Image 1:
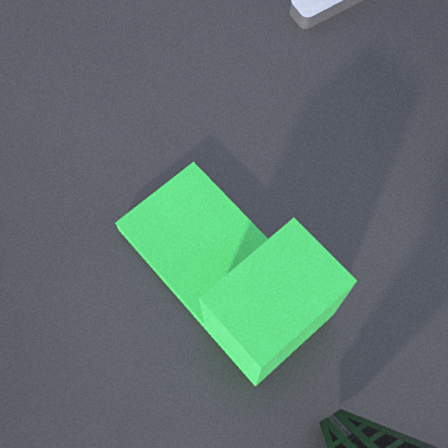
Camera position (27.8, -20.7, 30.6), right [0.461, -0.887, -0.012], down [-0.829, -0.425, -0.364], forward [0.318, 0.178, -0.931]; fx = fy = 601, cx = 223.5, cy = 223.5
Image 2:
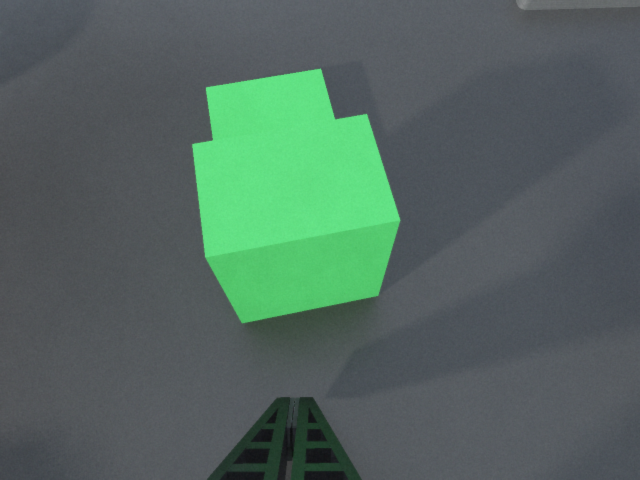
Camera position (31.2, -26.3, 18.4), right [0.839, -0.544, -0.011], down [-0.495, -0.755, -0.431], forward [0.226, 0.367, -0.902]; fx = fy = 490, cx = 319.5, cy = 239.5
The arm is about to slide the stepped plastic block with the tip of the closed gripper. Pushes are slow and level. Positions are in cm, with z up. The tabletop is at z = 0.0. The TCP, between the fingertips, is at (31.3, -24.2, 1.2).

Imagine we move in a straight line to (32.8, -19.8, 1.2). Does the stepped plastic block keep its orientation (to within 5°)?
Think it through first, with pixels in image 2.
The push goes from (295, 412) to (266, 285).
In image 2, it goes mostly up.
The center of mass is at (291, 205). Projected to the push's height, it's at (293, 222).
The push's line passes left of the center of mass.
Pushing up, left of the center of mass, turns it clockwise.
Answer: No

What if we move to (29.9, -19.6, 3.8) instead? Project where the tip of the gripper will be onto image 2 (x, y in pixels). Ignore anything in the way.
(172, 299)

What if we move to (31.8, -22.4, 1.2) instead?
(279, 359)

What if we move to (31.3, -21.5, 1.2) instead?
(255, 346)

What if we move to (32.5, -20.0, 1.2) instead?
(262, 294)
